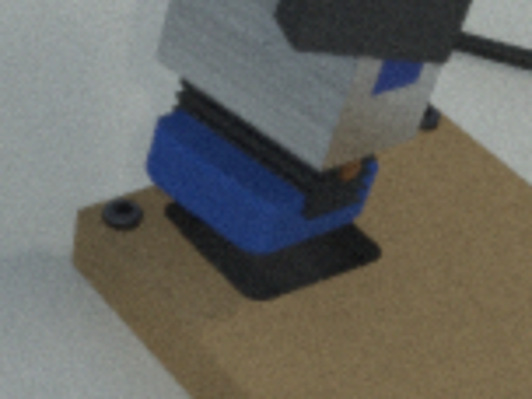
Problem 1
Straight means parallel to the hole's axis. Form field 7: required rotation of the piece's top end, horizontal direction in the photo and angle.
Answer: Left, 5°
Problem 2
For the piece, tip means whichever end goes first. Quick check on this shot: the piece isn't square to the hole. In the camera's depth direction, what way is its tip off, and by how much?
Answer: Toward the camera, 7°
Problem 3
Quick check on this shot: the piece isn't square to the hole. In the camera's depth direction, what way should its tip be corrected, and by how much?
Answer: Away from the camera, 7°
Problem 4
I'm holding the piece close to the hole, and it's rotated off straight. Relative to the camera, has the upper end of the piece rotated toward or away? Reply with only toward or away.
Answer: away
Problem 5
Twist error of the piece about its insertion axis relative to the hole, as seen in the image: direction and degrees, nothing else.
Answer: counterclockwise 9°
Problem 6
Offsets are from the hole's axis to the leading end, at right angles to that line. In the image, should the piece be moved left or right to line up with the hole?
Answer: Right
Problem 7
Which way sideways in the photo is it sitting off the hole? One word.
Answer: left
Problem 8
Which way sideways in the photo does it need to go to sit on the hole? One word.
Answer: right
